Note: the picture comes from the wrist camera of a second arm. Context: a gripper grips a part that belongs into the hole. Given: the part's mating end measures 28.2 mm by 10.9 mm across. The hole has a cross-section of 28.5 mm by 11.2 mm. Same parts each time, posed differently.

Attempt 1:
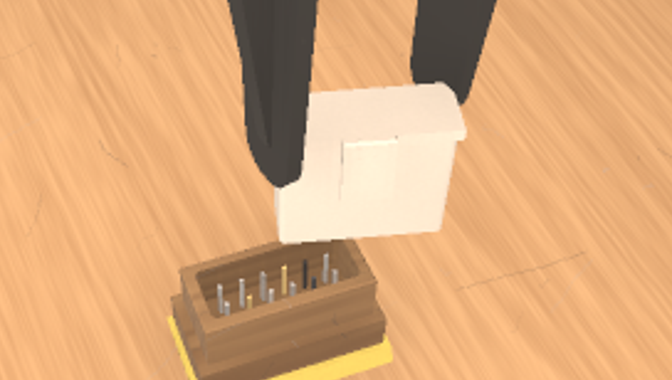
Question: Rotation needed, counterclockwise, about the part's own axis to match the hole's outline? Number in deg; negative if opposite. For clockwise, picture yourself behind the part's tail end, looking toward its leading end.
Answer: 15
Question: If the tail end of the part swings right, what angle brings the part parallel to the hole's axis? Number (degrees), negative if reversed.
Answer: 1
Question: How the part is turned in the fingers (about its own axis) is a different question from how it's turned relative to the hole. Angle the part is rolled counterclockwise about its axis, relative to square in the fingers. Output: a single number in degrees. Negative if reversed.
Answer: -27
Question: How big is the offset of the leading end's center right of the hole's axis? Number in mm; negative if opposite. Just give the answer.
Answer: 13.5

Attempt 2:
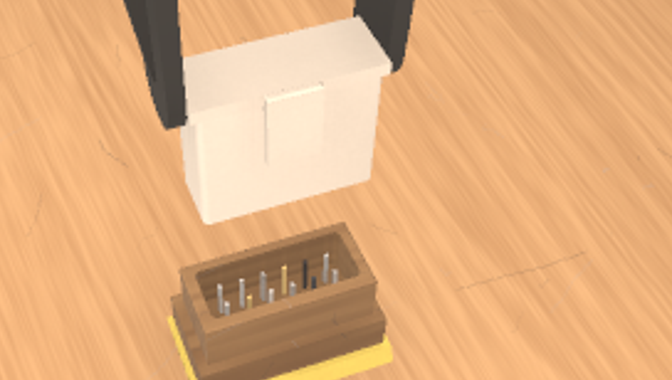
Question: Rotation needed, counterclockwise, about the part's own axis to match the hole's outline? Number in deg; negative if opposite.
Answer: 0
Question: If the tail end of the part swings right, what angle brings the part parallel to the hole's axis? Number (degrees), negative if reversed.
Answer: 0
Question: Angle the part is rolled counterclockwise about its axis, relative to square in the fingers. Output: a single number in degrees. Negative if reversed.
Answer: 0
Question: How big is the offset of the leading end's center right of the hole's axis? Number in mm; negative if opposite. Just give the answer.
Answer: 0.0

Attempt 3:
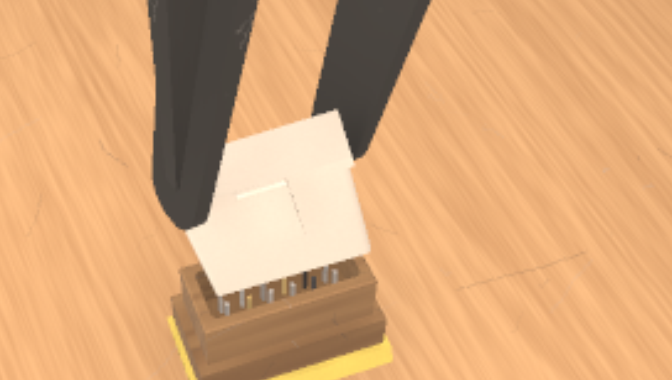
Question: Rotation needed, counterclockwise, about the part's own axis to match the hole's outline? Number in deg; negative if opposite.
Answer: 11
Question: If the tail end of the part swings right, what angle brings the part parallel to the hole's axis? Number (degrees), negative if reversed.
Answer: 14
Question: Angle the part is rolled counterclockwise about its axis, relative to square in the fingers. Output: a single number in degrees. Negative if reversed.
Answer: -29
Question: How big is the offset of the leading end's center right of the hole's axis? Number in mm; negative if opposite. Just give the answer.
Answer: 2.0

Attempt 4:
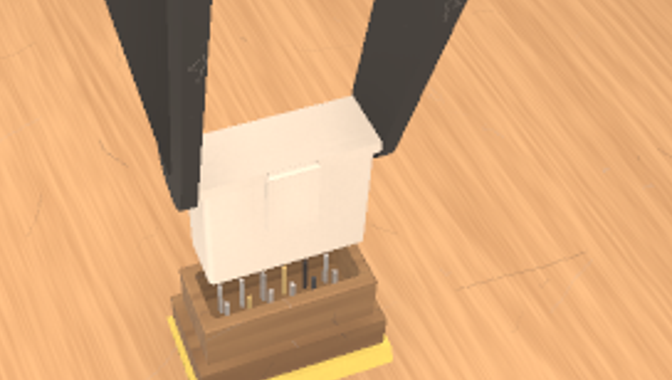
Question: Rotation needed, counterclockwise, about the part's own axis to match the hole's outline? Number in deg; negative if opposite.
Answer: 0
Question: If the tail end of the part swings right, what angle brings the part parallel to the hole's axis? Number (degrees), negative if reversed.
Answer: 0
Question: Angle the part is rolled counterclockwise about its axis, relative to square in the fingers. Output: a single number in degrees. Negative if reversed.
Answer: 0
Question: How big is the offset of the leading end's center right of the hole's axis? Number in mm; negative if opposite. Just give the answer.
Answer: 0.0

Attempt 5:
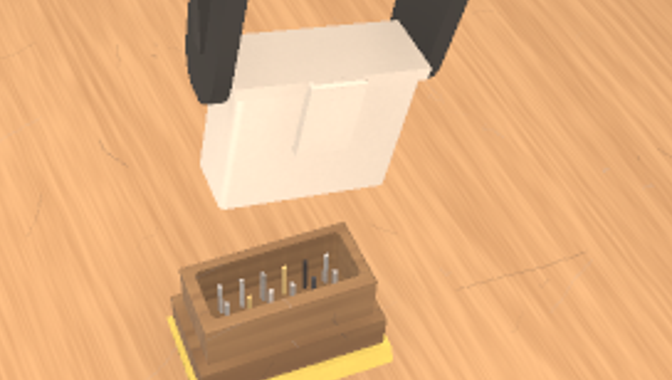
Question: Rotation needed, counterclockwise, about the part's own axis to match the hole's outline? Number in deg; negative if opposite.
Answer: 0
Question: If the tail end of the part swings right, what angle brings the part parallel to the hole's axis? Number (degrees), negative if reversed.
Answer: -9
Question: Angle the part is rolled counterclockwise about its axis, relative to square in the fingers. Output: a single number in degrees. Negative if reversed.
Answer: 0
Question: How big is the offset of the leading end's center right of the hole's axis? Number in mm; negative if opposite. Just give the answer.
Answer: 2.3

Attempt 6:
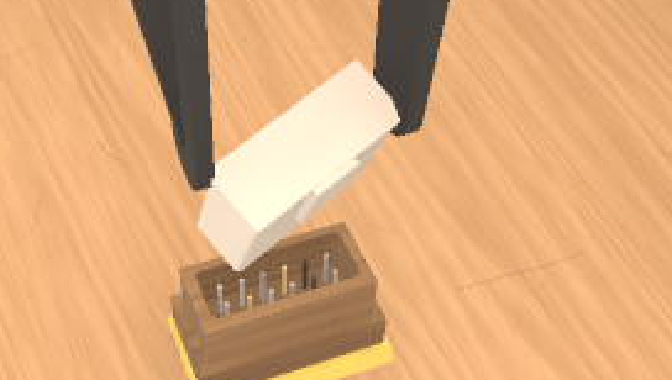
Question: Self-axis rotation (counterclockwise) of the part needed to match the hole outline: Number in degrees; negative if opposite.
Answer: -23
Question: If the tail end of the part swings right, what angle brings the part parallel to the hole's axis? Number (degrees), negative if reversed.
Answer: -10
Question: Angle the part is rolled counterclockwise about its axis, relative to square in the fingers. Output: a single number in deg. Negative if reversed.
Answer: 22
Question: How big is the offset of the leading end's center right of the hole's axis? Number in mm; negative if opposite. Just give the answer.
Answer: 0.2

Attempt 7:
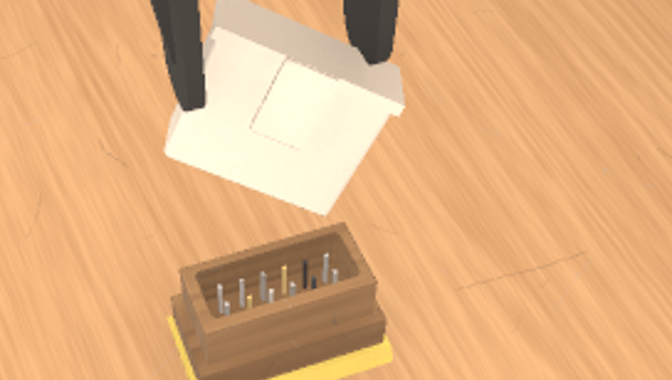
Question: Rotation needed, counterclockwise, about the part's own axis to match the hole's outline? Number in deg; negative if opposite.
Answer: 24
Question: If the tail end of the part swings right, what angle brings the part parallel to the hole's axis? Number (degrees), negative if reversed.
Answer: -25
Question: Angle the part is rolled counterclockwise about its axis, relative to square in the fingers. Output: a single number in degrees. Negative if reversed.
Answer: -24
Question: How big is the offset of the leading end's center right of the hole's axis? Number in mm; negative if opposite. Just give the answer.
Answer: -4.7

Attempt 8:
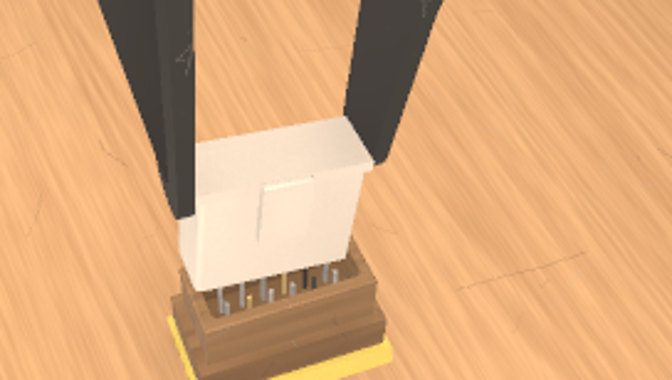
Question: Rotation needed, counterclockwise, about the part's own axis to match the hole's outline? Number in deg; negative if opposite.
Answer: 0
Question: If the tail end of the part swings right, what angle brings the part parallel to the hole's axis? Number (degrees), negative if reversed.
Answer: -5
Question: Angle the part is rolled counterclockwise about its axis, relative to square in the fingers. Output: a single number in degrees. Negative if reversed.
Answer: 0
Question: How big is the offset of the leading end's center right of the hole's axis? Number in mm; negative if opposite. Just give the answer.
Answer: -2.6
